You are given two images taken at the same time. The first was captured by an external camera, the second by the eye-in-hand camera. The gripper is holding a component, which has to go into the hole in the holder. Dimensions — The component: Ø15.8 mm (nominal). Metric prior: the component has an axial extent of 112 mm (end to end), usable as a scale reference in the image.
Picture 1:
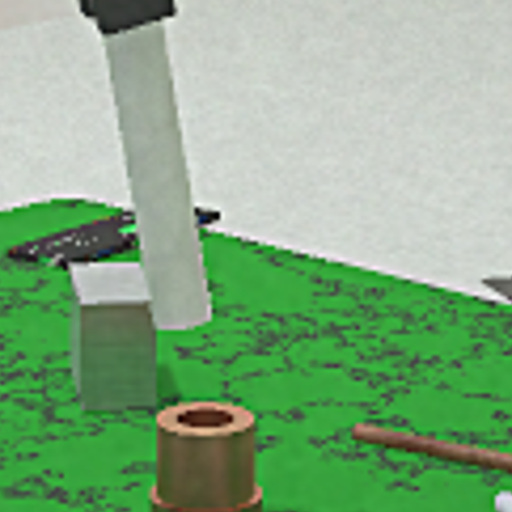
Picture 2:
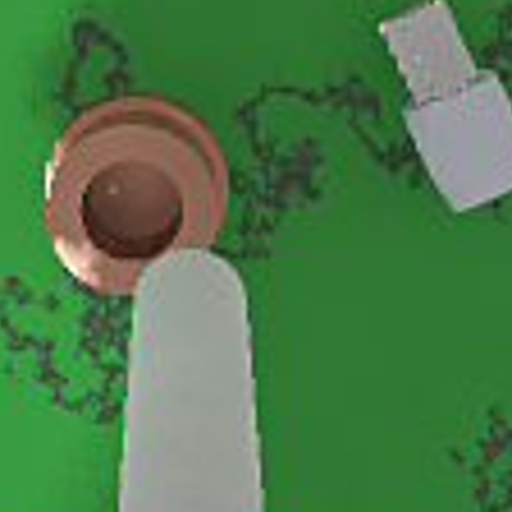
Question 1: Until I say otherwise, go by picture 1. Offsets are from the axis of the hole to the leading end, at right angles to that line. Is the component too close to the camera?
Yes.

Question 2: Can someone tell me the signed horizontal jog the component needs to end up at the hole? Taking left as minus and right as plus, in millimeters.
+5.8 mm

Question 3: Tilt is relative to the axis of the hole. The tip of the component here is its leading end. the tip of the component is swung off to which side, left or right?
right

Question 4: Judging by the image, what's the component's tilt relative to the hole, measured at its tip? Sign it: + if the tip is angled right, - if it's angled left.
9°

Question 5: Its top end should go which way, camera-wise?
Away from the camera.

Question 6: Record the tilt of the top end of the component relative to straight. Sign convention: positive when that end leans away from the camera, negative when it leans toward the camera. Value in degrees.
-2°

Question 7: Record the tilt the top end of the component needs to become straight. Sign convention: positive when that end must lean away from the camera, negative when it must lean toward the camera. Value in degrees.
2°
